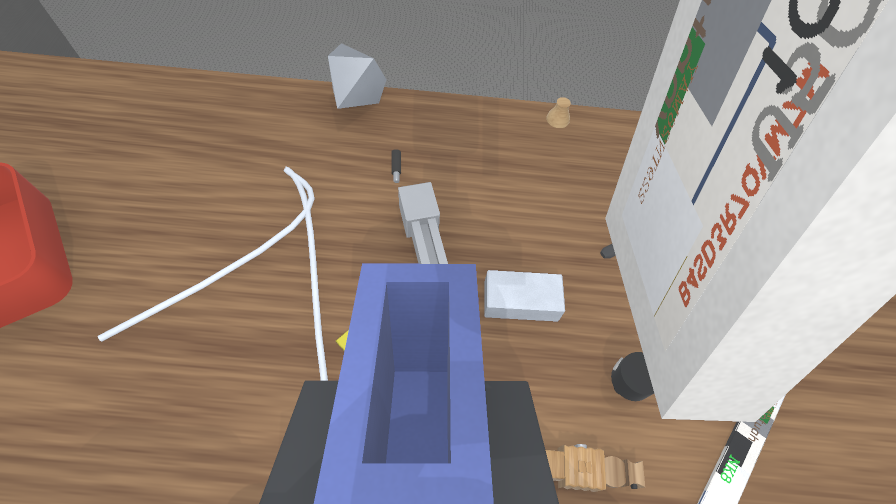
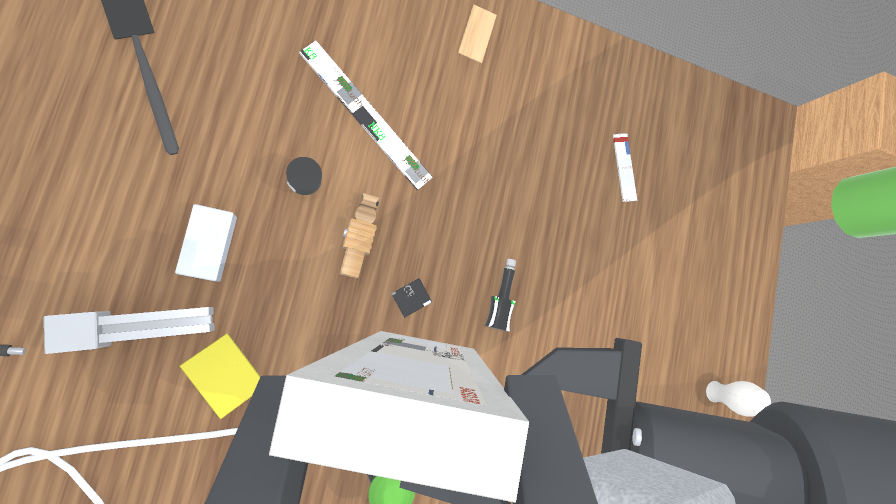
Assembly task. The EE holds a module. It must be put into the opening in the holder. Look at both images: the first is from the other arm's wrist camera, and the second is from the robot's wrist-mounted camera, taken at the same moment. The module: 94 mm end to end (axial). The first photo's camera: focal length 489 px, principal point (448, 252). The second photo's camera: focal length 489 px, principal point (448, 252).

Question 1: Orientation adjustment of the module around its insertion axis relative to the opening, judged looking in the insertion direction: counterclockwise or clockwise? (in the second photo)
counterclockwise
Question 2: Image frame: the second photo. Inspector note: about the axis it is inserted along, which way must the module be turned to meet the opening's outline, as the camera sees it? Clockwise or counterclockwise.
counterclockwise
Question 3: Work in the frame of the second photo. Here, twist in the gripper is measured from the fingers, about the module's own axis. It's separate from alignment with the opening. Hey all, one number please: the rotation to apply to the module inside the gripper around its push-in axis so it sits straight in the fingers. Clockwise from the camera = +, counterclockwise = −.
-11°
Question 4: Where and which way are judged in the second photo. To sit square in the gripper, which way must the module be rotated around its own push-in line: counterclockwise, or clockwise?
It must be rotated counterclockwise, by 11 degrees.
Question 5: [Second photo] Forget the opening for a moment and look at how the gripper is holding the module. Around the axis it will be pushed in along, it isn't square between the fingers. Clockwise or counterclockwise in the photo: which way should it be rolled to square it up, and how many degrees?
counterclockwise, 11 degrees
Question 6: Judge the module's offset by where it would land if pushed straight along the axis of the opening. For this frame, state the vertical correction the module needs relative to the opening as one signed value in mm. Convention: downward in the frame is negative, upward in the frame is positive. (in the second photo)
-30 mm
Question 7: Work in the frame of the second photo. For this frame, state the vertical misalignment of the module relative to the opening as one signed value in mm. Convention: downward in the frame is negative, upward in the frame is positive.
+30 mm
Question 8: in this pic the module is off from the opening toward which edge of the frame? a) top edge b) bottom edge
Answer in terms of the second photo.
a
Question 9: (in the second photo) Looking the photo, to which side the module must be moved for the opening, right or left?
Left
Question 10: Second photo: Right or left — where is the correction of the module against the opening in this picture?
Left
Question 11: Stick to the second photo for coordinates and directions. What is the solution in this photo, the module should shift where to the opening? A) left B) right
A
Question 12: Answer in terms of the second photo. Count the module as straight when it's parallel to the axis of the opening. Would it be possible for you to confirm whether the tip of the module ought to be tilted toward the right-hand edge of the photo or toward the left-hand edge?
It ought to be tilted toward the right-hand edge.
